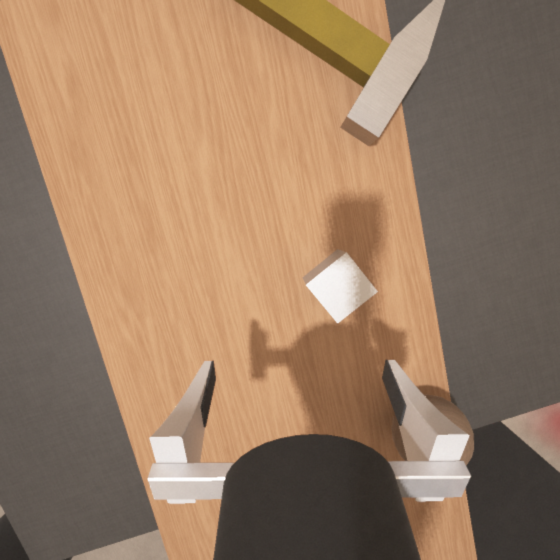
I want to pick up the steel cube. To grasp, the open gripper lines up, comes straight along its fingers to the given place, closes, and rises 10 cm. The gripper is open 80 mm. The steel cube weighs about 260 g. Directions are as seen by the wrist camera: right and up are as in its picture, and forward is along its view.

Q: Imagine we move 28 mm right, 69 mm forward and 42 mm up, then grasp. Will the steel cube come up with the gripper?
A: Yes

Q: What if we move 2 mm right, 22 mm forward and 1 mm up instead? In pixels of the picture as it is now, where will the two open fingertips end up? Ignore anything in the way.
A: (226, 356) and (374, 355)

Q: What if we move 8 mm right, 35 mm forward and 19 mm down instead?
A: (241, 387) and (379, 386)

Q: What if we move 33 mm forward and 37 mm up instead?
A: (226, 290) and (366, 289)

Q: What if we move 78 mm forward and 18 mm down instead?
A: (236, 366) and (349, 365)

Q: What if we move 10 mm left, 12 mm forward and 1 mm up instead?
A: (200, 362) and (357, 361)

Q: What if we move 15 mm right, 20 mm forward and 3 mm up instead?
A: (250, 355) and (400, 354)

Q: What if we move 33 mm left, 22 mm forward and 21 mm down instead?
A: (162, 397) and (310, 396)

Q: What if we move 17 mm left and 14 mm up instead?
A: (179, 339) and (348, 338)
